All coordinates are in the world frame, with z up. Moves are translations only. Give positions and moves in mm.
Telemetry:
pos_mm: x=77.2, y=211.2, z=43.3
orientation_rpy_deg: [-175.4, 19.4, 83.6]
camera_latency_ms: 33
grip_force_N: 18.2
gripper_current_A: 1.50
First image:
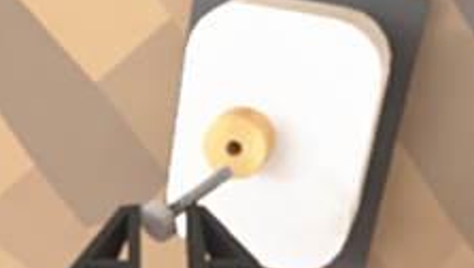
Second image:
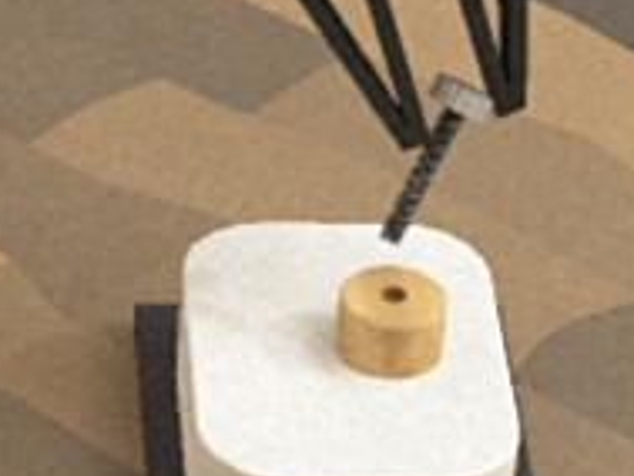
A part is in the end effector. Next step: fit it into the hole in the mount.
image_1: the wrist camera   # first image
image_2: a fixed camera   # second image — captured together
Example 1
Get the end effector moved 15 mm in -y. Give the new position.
x=77.2, y=196.2, z=43.3
